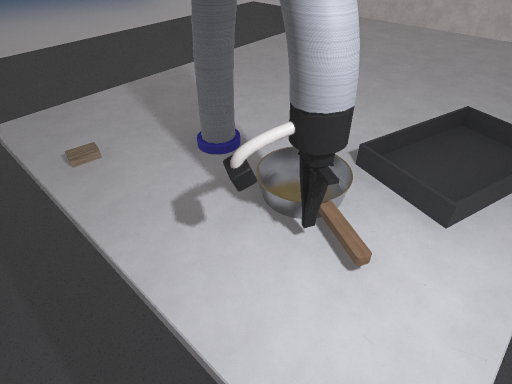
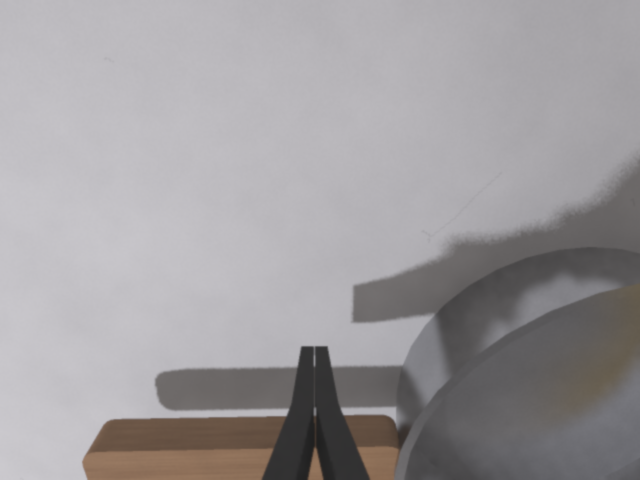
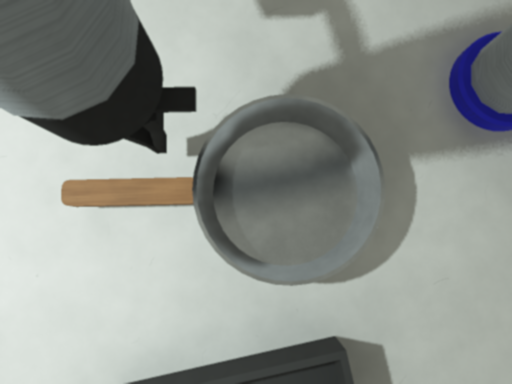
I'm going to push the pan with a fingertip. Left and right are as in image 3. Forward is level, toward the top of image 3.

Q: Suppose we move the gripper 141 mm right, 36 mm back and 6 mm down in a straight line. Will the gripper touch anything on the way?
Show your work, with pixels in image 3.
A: Path of the gripper's tip: (161, 144) to (326, 186)
Height above the table: 31 mm to 26 mm
After 28 mm, a finger hits the pan at (198, 159).
Answer: Yes.
